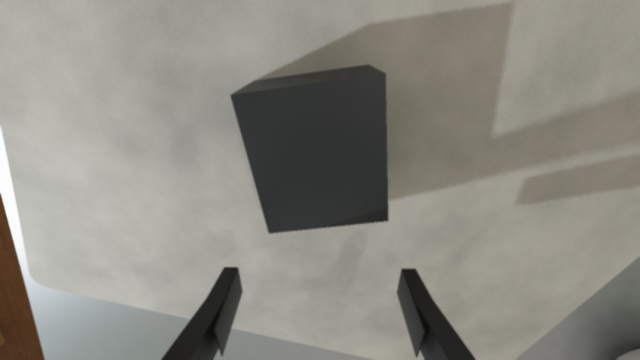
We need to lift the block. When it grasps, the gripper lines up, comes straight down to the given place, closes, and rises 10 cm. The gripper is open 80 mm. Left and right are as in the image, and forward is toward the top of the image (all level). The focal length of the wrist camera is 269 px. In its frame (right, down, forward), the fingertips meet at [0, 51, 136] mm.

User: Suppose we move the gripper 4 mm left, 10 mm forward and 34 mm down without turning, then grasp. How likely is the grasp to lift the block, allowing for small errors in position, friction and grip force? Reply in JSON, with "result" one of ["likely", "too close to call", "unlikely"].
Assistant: {"result": "unlikely"}

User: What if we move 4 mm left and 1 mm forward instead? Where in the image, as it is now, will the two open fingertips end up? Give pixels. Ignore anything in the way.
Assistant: [232, 277] and [391, 279]
